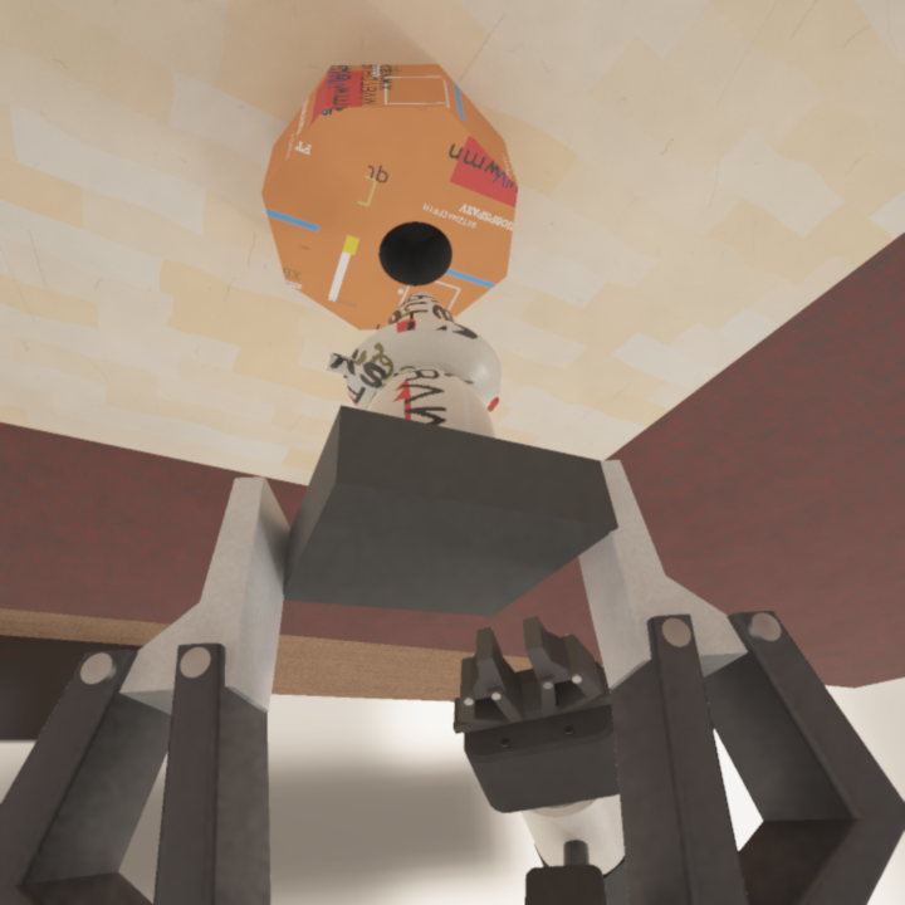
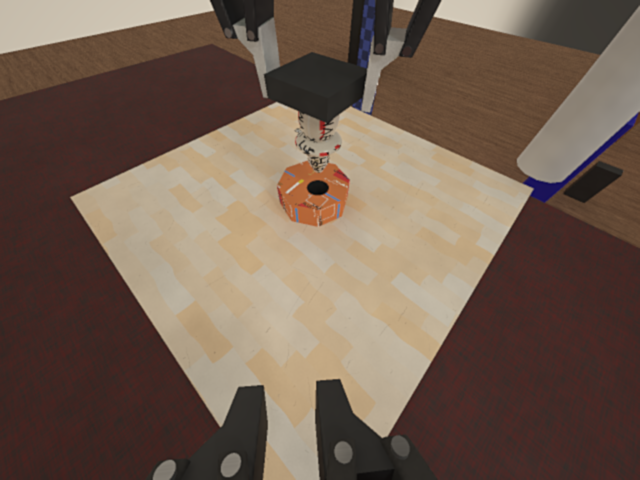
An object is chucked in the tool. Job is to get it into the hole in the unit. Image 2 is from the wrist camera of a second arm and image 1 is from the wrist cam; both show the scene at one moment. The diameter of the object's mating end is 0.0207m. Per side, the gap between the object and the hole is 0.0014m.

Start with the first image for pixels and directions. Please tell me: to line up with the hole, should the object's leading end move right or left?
left
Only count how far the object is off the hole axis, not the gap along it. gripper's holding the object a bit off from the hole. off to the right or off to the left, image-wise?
to the right
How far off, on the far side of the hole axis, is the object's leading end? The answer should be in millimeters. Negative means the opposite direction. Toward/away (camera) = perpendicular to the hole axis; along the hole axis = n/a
0.2
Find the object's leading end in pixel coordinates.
x=420, y=303
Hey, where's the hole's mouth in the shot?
x=415, y=255
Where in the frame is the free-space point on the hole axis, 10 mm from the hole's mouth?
x=416, y=275
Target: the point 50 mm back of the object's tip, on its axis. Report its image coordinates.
x=427, y=441
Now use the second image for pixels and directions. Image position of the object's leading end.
x=318, y=169
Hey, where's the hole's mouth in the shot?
x=317, y=187
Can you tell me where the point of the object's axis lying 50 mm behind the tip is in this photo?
x=318, y=118
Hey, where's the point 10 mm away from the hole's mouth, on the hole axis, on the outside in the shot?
x=317, y=180
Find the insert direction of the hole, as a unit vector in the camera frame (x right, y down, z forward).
[-0.01, 0.57, 0.82]
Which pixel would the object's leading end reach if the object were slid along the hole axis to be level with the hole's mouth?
x=318, y=187
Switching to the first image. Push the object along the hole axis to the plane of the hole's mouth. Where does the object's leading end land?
x=417, y=256
